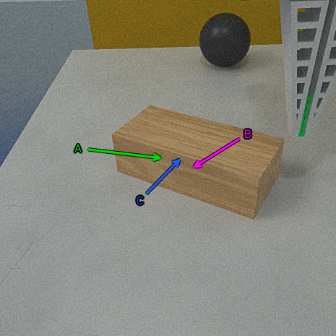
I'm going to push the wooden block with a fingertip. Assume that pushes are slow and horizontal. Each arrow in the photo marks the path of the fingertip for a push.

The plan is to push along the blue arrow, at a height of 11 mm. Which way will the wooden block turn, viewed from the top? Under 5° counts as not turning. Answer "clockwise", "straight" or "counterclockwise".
clockwise
